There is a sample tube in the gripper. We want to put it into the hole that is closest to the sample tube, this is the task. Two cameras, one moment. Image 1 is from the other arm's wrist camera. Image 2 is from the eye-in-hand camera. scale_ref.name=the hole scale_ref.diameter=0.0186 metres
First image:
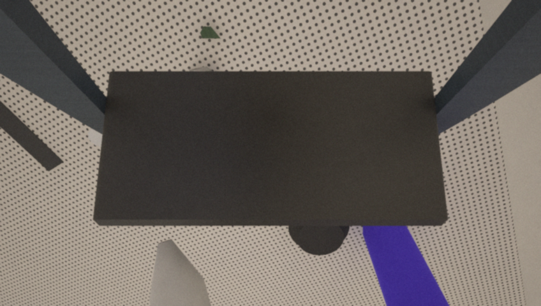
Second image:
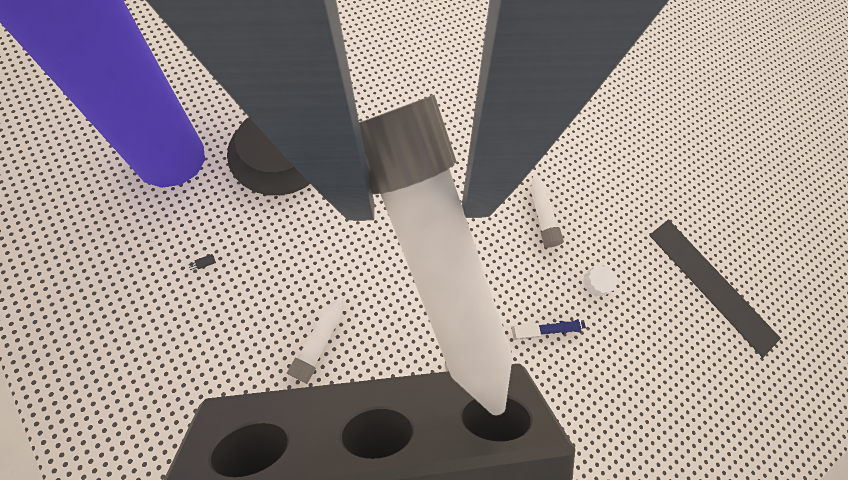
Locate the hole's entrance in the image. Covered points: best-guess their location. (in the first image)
[167, 224]
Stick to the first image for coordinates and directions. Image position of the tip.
[164, 241]
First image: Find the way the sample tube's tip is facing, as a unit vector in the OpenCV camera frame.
[-0.30, -0.95, 0.12]
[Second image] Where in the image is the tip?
[497, 409]
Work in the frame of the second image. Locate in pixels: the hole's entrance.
[496, 415]
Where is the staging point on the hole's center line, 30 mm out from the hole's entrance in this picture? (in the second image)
[498, 317]
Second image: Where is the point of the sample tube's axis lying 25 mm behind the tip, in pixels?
[468, 328]
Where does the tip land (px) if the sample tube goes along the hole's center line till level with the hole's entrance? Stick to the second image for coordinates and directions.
[497, 425]
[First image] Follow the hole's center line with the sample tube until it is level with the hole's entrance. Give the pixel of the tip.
[165, 224]
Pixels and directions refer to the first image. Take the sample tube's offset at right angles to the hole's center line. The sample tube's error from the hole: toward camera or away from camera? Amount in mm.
Toward camera, 4.0 mm.
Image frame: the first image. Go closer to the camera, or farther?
Farther.
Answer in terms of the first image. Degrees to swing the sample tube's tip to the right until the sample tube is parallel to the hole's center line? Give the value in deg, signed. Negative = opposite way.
18
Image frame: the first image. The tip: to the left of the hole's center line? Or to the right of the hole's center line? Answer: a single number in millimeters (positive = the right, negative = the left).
-0.5
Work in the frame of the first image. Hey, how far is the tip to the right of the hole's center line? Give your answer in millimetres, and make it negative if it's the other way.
-0.5
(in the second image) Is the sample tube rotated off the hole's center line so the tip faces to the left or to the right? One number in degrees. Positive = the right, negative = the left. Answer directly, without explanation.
18
